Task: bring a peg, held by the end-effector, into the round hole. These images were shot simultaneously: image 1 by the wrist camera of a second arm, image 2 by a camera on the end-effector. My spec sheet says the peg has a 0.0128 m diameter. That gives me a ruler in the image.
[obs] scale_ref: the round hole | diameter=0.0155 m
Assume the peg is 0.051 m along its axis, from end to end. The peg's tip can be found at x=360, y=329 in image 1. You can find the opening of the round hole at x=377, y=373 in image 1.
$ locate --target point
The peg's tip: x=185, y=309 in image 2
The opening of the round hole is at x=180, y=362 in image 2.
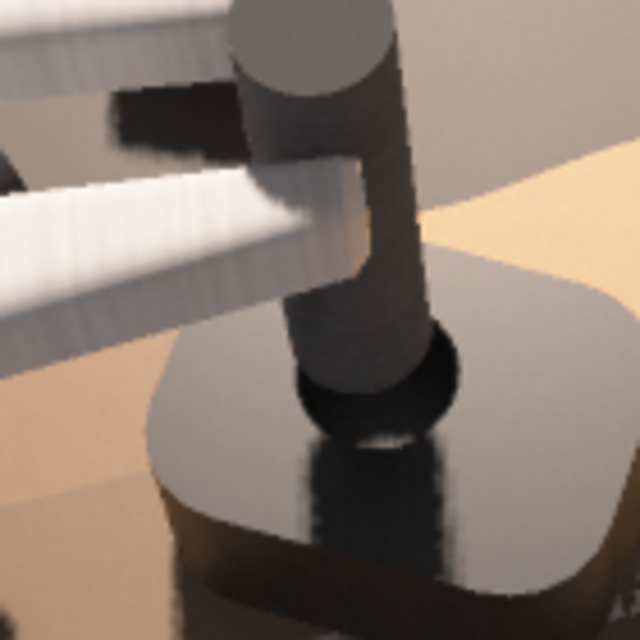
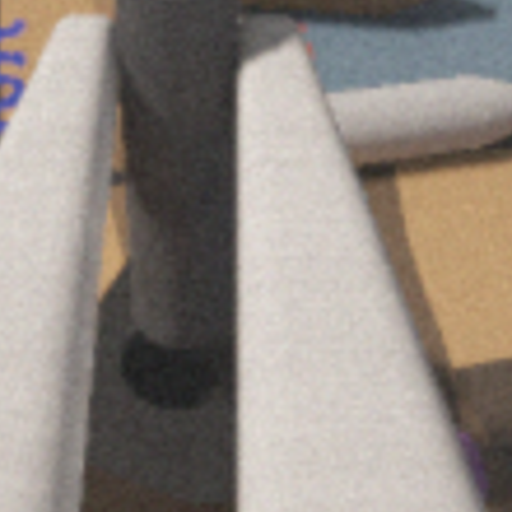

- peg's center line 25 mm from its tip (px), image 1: x=338, y=193
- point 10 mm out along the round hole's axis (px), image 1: x=369, y=324
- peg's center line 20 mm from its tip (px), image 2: x=182, y=189
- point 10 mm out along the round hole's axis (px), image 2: x=178, y=310
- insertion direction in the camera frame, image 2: [0.01, 0.80, 0.60]
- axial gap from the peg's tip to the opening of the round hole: 11.2 mm
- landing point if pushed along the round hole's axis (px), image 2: x=187, y=367
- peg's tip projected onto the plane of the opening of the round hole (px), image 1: x=369, y=384
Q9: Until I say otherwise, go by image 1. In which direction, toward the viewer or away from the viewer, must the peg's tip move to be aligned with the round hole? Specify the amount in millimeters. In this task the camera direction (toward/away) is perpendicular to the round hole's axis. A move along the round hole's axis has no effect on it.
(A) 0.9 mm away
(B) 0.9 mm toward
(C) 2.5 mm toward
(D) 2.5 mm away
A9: A
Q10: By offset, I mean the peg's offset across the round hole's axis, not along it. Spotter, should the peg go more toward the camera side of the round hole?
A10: No
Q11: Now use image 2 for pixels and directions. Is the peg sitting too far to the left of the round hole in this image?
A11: No
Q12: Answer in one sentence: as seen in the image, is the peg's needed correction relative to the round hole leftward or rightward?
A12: Its needed correction is leftward.
